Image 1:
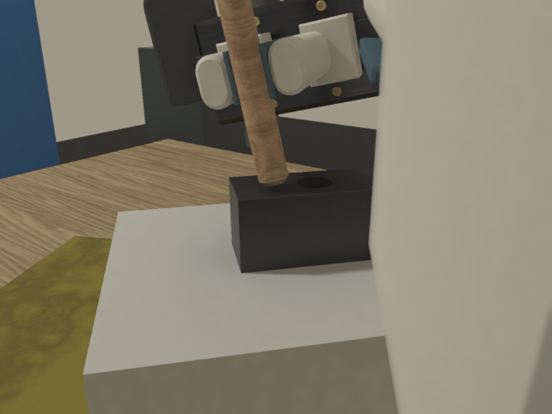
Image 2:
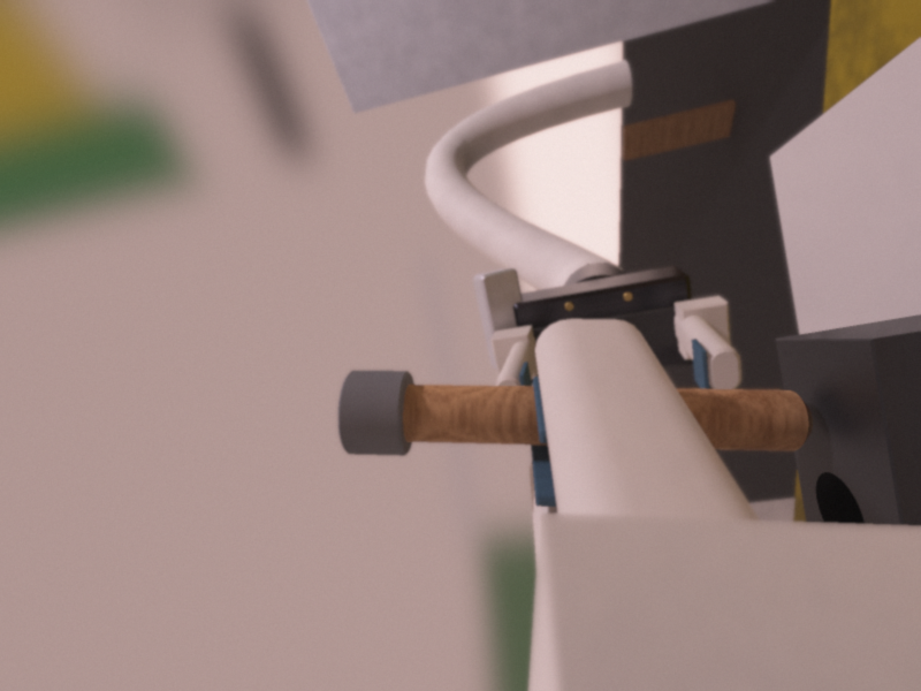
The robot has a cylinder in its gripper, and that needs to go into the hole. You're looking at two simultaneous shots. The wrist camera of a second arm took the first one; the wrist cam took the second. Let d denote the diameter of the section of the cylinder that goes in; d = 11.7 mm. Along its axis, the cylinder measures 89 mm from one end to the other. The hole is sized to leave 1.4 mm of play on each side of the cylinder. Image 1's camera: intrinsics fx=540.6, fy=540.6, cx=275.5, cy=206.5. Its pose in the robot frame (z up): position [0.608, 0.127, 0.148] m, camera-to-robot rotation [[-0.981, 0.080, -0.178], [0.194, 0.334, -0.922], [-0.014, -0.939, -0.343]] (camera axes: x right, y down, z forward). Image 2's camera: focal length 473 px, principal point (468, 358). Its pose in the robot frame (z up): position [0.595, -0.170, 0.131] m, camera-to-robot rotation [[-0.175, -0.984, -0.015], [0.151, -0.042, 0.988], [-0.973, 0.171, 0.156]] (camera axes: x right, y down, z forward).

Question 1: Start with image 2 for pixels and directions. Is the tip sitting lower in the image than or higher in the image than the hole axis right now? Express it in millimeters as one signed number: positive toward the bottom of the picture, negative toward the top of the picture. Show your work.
Tip at (799, 420), hole at (839, 512)
Gap along the axis ≈ 2.4 mm
Pushed straight in, it lands at (812, 418)
Its miss has a component of 97.7 px toward the top of the picture
Scale that way ≈ 5.64 px/mm
Offset = 97.7 / 5.64 = 17.3 mm
Answer: -17.3
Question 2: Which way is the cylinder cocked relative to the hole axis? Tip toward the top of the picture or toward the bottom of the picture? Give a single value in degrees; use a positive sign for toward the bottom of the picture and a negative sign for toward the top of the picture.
+9
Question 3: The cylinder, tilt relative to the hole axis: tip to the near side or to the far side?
far side
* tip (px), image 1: (274, 182)
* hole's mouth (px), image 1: (314, 182)
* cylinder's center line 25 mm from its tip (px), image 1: (260, 119)
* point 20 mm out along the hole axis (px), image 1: (315, 133)
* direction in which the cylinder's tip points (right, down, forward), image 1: [0.21, 0.93, 0.29]
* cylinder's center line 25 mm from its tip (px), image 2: (667, 418)
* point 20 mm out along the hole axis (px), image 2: (725, 524)
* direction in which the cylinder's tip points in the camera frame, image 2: [1.00, 0.01, -0.06]
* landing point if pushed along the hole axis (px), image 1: (274, 188)
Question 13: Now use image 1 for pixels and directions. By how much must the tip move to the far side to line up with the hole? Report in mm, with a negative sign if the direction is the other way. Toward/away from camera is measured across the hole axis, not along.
+7.5
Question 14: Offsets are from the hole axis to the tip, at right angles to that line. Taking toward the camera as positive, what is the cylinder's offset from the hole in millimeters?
7.5 mm
